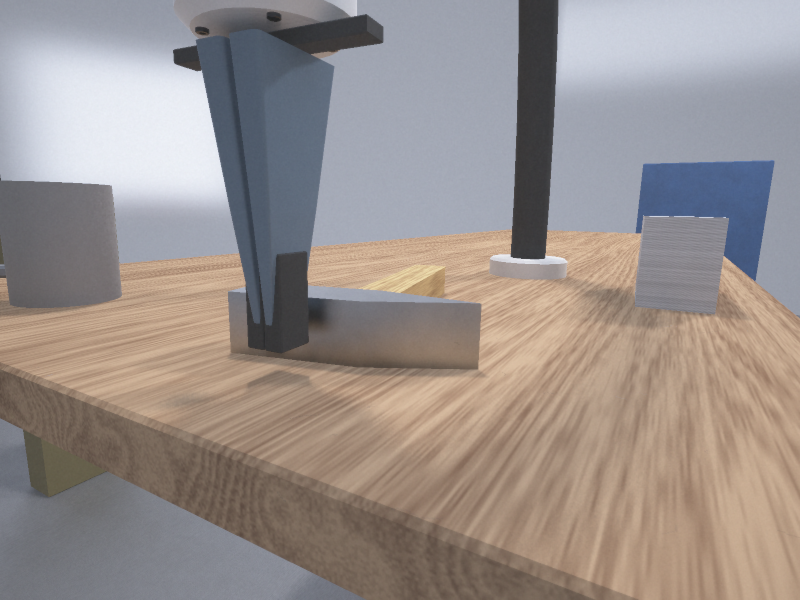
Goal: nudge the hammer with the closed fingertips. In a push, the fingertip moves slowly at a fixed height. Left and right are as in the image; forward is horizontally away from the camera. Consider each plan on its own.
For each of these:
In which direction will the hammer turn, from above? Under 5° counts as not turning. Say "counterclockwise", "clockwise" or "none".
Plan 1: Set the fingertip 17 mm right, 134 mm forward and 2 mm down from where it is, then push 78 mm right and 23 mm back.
clockwise
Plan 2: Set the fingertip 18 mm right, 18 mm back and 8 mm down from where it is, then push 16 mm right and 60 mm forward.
counterclockwise
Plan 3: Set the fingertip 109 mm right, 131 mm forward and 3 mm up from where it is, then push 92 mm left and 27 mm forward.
counterclockwise
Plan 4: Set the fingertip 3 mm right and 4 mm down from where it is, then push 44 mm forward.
clockwise
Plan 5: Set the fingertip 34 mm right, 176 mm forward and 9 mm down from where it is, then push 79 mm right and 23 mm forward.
clockwise
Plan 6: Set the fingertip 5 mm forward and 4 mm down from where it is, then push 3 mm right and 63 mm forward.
clockwise
